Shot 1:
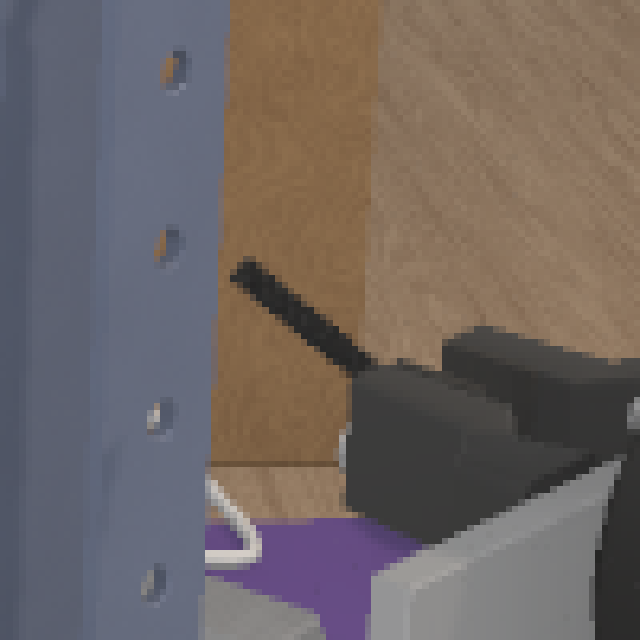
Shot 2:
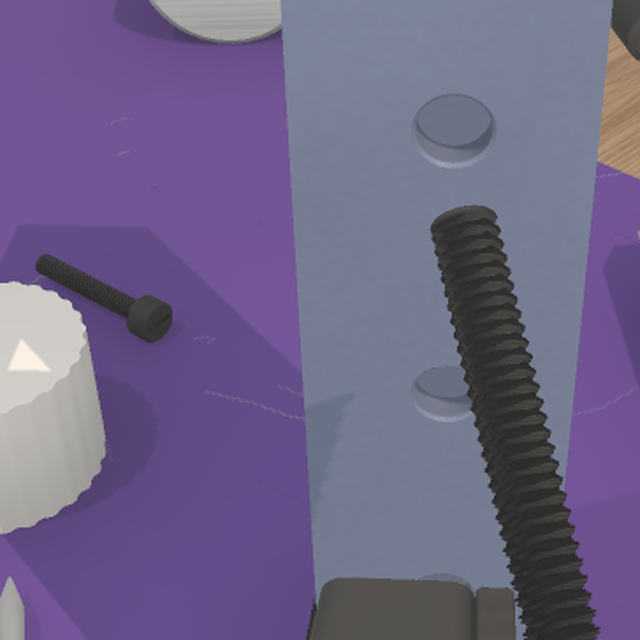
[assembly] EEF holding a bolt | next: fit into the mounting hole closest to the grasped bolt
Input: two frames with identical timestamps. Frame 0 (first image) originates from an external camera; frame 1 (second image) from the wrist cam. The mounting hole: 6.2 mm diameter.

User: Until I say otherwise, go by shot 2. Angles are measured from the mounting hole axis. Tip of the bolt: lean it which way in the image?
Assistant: Right
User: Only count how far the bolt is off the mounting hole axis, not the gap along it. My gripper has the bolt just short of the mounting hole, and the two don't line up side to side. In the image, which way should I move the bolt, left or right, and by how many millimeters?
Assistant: Left, 0.7 mm
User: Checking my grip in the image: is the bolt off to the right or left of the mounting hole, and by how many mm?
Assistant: Right, 0.7 mm
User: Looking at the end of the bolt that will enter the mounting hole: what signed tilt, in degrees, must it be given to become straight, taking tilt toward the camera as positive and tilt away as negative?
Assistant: -30°
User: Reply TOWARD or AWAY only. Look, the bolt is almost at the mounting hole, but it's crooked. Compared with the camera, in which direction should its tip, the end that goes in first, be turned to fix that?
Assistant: AWAY
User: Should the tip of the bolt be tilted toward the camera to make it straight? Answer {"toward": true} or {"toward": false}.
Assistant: {"toward": false}
